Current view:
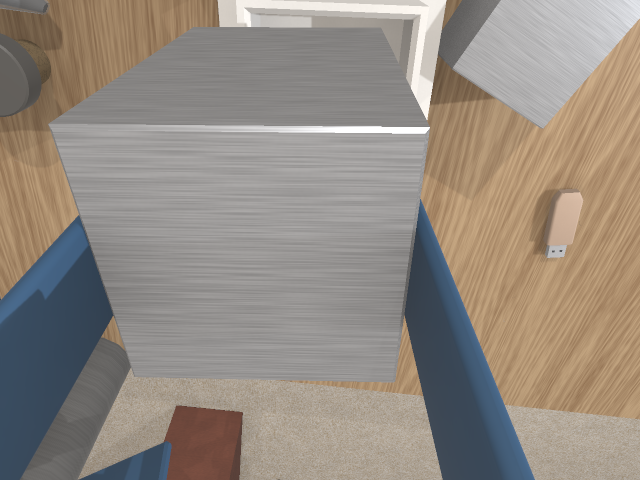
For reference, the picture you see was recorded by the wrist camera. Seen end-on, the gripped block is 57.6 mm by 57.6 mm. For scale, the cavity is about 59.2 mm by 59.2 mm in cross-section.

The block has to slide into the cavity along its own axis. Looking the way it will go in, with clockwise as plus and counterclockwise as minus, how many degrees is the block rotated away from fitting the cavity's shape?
-1.9°
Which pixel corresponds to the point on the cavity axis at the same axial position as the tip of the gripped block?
(327, 122)
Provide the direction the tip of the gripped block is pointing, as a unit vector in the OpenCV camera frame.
[0.03, -0.56, 0.83]
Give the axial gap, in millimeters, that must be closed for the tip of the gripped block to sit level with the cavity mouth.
27 mm
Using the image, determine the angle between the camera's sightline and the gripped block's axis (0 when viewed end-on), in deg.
19.6°
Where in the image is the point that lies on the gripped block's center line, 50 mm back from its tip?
(274, 185)
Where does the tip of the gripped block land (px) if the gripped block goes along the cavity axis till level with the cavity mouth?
(296, 96)
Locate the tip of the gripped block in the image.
(290, 118)
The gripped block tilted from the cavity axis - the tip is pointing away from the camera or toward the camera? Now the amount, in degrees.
Toward, 1.3°
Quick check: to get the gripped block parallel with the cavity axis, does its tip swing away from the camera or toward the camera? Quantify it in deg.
Away, 1.3°
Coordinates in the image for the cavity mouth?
(328, 100)
